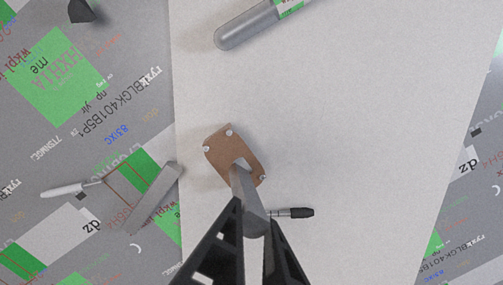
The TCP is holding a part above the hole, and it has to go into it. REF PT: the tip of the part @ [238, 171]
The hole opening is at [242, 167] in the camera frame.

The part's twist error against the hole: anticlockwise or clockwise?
The twist error is anticlockwise.
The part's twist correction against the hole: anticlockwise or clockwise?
The twist correction is clockwise.
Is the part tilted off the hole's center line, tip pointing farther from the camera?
Yes
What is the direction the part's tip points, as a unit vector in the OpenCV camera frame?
[-0.16, -0.21, 0.96]
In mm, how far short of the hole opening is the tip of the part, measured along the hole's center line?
10 mm
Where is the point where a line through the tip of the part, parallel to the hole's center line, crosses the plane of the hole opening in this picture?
[238, 166]
